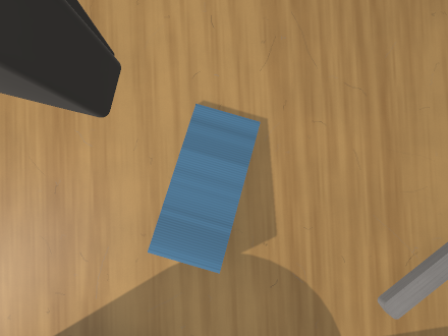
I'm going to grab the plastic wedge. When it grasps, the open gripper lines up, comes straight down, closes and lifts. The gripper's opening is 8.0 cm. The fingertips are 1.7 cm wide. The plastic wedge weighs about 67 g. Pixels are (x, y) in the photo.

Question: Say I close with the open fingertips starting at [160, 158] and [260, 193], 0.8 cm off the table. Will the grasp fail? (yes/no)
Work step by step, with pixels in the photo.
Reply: Way in: clear.
The fingers overlap it by 0.6 cm from their tips.
Width at the pads: 5.2 cm
Once gripped, the pads press on it head-on.
Weight: about 67 g
Center of mass: [202, 201], 2.0 cm horizontally from the middle of where it's gripped
The pads can hold that.
Answer: no
